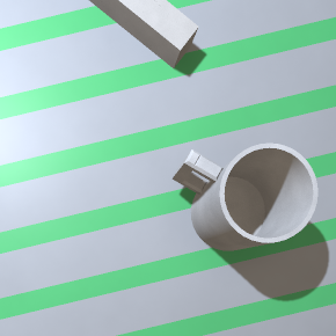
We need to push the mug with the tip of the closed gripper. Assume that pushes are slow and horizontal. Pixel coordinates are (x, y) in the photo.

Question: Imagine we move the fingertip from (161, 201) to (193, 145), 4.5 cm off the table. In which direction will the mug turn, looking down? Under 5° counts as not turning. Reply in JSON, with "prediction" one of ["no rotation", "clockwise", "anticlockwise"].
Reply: {"prediction": "clockwise"}
